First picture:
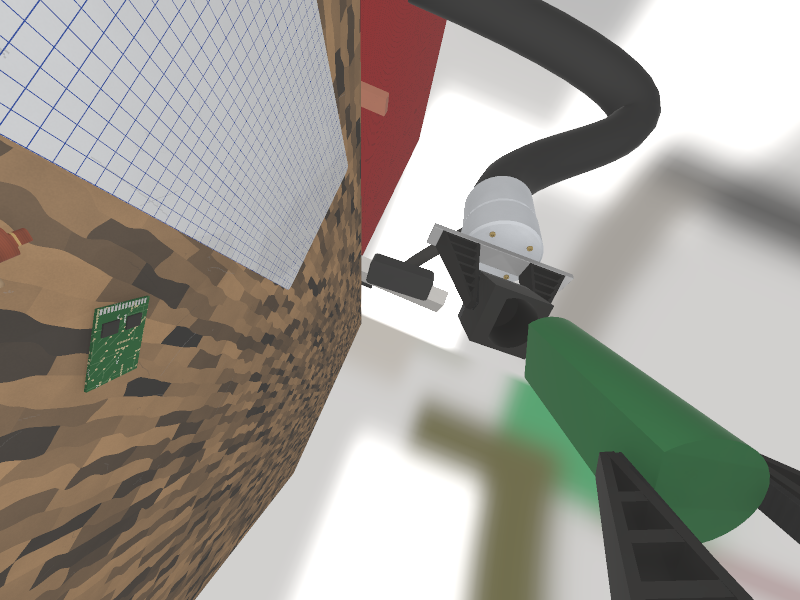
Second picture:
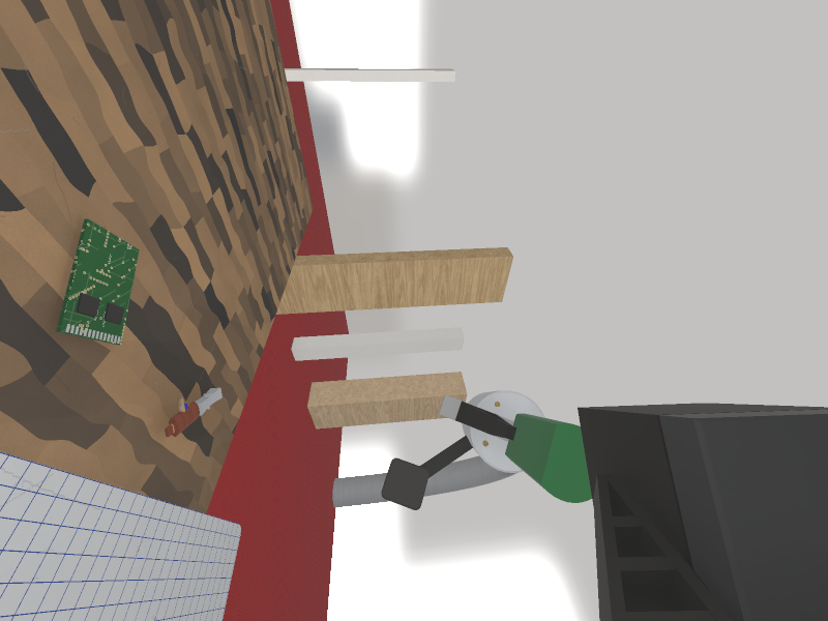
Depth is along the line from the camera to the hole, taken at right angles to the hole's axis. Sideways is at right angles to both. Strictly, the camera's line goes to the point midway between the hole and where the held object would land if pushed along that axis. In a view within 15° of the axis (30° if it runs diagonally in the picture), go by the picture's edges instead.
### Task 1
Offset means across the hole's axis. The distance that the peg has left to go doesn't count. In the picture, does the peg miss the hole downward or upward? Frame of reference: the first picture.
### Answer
It misses upward in the picture.
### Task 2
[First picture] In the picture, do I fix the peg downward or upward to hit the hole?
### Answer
Fix it downward in the picture.
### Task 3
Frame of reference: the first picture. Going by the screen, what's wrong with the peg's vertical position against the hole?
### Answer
It's high
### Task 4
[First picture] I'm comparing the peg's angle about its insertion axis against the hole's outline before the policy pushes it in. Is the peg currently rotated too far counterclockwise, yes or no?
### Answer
Yes.
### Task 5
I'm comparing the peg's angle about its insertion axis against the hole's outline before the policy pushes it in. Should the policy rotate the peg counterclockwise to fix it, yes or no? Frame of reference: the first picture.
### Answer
No.
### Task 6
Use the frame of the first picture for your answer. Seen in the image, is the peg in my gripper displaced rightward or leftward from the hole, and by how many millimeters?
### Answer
Leftward, 1.8 mm
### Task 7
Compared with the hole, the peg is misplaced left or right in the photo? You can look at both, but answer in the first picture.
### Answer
Left
